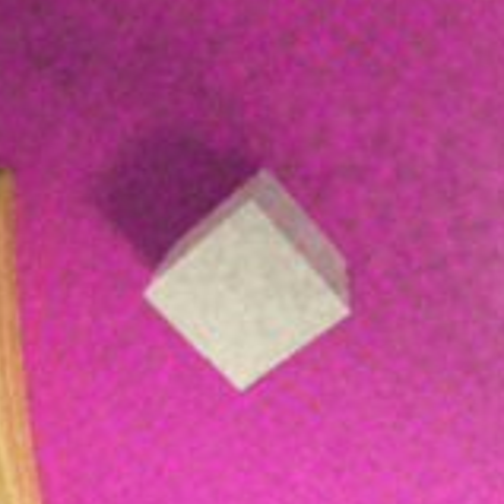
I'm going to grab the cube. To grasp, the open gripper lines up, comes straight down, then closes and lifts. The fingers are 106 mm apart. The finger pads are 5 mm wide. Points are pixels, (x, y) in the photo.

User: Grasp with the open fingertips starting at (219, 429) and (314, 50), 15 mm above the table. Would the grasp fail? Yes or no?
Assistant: No
